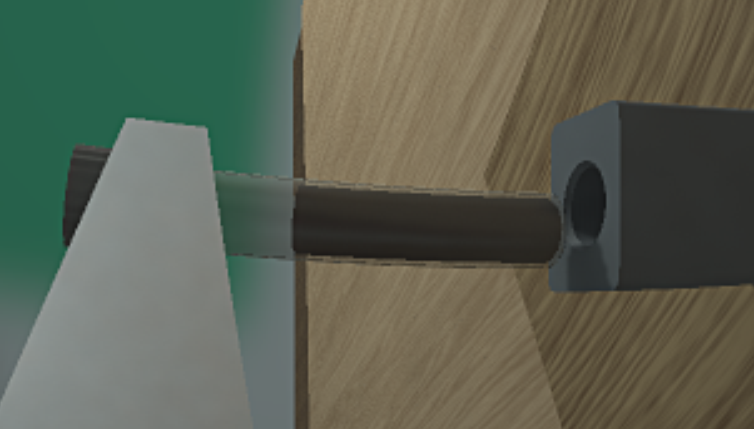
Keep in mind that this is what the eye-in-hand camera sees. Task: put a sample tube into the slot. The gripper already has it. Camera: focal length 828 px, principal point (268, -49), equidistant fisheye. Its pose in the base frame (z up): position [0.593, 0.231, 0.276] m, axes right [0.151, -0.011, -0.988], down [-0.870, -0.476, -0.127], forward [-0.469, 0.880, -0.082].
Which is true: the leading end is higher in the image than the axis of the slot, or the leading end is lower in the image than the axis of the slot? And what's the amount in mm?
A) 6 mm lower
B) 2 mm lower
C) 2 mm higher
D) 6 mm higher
A

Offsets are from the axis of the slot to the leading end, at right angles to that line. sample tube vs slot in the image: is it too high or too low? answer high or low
low

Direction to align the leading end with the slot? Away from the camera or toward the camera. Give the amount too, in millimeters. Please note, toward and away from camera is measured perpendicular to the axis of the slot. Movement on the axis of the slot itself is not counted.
Toward, 4 mm

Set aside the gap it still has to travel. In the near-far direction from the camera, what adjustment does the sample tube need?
Move it nearer the camera.
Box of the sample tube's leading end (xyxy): [536, 196, 567, 264]
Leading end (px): (551, 230)
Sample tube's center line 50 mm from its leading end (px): (357, 223)

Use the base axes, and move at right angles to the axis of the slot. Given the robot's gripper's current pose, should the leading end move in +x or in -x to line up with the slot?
+x

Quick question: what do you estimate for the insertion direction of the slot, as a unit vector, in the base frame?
[0.00, 0.00, -1.00]

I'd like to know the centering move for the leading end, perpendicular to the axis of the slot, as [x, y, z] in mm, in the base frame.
[7.2, 1.9, 0.0]
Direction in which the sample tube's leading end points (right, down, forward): [0.99, 0.12, 0.09]

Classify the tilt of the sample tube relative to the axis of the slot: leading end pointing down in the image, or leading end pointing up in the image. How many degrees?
Up, 1 degree

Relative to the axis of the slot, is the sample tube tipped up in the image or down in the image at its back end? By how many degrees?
Down, 1 degree

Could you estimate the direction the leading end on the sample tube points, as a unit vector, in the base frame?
[0.00, 0.01, -1.00]
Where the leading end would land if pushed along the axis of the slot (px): (575, 231)
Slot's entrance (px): (583, 206)
